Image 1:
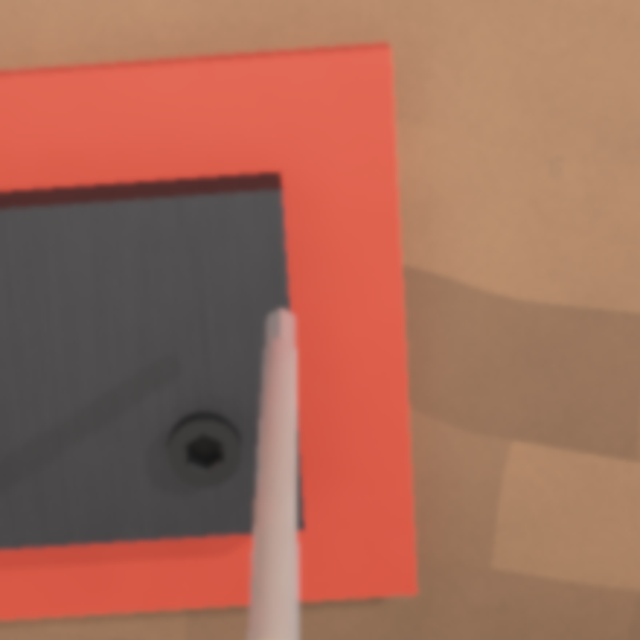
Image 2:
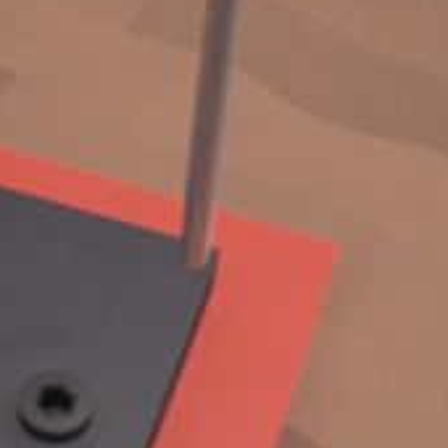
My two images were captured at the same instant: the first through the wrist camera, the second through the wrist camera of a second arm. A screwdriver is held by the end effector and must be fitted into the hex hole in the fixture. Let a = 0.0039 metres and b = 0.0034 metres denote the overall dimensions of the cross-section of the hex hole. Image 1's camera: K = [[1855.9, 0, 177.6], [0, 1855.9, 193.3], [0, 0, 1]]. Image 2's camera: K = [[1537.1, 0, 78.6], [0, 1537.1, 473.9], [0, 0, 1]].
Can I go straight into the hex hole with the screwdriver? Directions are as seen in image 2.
Not yet. Tilt the screwdriver's rear end 3 deg toward the viewer, pivoting on its tip. Turn it 4 deg anticlockwise, as seen from its rear end. Move the screwdriver 12 mm to the left and 15 mm toward the viewer. Then push it straight in.
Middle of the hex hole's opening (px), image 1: (204, 454)
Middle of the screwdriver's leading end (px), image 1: (281, 322)
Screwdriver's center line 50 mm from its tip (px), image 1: (275, 527)
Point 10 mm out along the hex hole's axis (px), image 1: (204, 494)
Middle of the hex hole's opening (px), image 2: (55, 400)
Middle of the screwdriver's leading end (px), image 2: (192, 259)
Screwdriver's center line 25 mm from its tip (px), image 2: (216, 70)
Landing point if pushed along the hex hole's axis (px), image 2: (184, 304)
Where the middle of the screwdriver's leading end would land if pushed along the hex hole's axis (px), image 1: (278, 298)
